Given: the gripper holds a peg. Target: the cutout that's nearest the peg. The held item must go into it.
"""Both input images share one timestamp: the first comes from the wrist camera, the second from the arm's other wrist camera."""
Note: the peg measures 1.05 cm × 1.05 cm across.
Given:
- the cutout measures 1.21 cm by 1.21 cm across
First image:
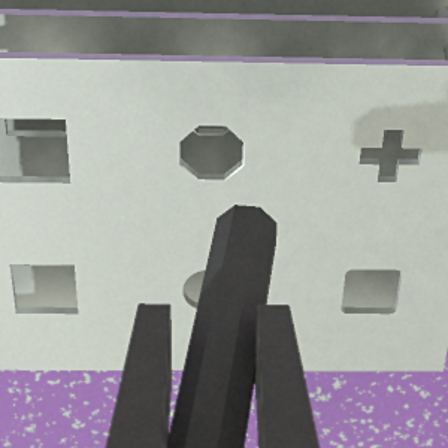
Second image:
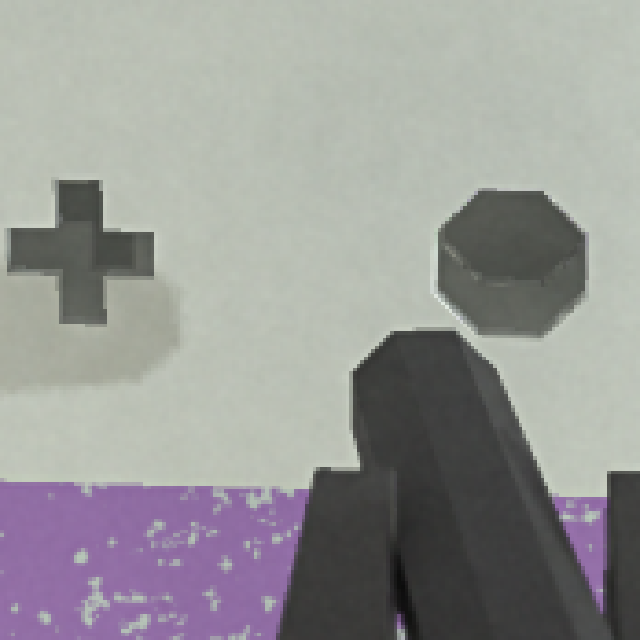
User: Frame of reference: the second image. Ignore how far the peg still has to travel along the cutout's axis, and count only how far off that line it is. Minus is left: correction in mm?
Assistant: 6 mm
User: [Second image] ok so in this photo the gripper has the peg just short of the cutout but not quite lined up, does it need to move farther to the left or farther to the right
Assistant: farther to the right
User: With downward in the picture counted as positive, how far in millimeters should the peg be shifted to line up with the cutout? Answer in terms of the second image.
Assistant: -3 mm
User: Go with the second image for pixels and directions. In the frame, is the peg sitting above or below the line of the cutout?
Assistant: Below
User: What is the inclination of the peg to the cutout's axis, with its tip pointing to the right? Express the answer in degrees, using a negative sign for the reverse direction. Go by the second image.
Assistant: -8
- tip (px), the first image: (246, 230)
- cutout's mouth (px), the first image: (212, 154)
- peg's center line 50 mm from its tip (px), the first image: (208, 435)
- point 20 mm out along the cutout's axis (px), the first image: (213, 214)
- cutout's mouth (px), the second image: (510, 265)
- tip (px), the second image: (424, 400)
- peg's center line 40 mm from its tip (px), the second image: (491, 597)
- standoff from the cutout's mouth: 29 mm
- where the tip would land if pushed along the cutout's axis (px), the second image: (440, 297)
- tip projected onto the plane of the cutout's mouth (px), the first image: (241, 141)
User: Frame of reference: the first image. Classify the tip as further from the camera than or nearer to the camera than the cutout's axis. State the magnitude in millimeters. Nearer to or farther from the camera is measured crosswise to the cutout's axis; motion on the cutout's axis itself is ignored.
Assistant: nearer, 3 mm
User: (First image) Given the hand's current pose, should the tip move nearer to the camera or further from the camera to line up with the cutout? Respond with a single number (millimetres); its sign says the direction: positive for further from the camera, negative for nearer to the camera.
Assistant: 3
